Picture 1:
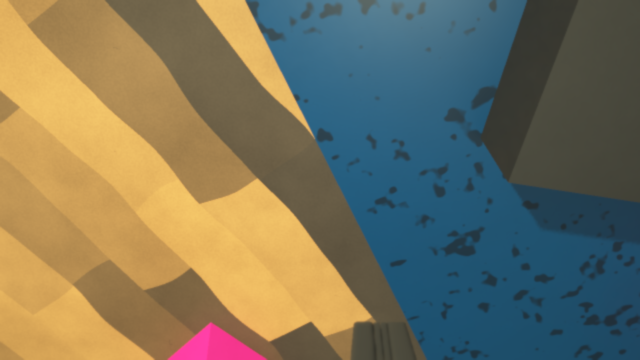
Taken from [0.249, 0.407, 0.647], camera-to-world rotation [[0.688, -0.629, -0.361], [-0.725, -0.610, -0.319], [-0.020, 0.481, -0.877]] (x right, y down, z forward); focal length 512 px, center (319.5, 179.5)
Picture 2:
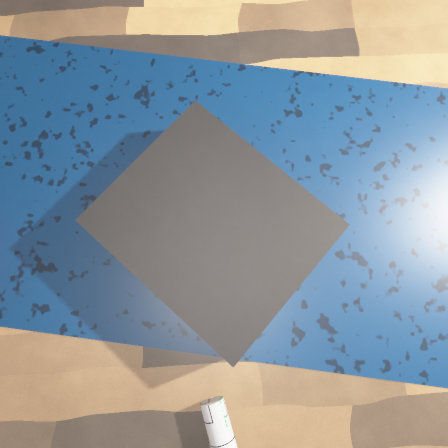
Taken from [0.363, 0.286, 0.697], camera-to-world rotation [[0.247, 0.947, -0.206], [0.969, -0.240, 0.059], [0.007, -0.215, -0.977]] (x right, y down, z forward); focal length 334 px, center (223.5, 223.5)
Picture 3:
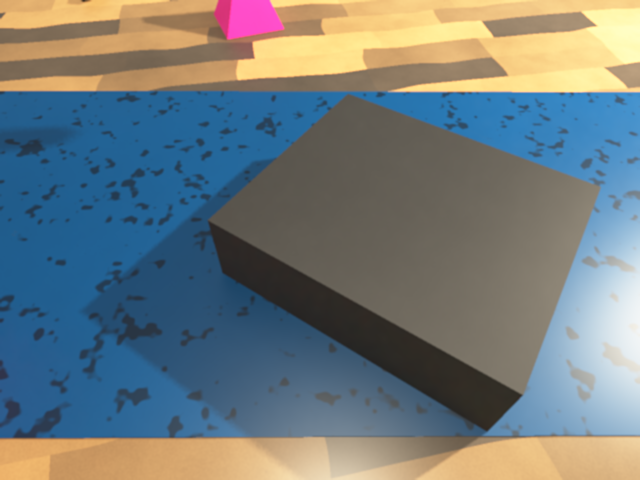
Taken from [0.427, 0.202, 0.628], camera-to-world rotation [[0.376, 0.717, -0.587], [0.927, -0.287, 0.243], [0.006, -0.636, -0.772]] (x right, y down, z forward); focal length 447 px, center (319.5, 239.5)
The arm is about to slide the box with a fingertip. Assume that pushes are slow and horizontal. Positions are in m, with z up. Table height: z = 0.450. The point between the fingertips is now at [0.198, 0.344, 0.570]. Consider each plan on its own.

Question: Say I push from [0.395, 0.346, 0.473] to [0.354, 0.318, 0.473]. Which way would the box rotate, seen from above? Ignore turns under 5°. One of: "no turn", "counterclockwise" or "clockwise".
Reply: no turn

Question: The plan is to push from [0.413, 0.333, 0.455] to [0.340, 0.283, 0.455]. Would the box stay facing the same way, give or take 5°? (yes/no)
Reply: no

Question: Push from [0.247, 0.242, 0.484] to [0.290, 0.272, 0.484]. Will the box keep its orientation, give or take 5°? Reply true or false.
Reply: true

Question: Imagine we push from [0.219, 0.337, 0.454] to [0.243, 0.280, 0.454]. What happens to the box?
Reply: It slides, and turns counterclockwise by about 15° (seen from above).

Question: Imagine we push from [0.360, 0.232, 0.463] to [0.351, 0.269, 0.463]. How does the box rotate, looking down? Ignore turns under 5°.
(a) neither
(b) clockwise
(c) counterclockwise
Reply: c

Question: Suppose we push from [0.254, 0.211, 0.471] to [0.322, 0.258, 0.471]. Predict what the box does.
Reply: It slides, and turns counterclockwise by about 20° (seen from above).

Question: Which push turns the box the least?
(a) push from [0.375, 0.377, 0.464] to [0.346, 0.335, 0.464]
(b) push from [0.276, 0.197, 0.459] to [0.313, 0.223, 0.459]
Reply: (a)

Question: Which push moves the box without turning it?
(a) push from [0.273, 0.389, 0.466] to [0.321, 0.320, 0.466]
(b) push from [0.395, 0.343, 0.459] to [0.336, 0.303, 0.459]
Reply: (b)

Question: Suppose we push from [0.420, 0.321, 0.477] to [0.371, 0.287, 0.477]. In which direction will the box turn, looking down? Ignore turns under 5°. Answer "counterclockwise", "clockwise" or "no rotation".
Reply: clockwise
